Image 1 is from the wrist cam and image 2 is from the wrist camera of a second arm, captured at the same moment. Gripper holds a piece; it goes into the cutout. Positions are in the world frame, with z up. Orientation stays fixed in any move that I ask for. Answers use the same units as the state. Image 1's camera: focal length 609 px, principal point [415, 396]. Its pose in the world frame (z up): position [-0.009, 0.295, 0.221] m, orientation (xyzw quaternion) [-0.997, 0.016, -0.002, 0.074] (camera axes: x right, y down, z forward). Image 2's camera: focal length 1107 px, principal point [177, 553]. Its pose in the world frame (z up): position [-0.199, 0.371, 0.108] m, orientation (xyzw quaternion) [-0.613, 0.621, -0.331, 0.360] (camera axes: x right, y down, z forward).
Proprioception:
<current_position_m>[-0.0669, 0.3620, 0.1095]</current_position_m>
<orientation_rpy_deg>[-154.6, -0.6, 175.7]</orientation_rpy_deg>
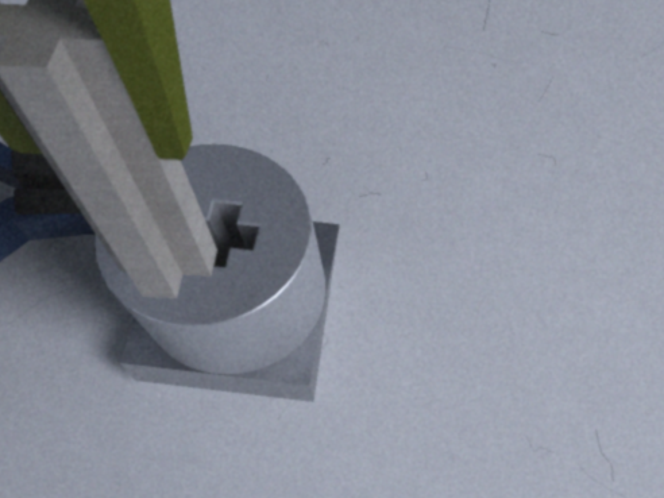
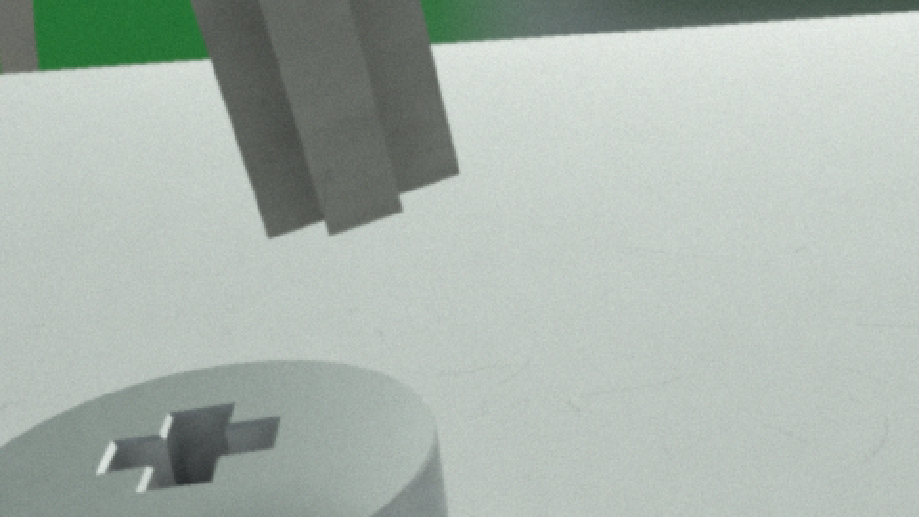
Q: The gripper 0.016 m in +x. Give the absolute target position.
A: [-0.0509, 0.3620, 0.1095]

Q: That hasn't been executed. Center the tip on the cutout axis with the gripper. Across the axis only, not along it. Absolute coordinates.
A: [-0.0642, 0.3882, 0.1044]
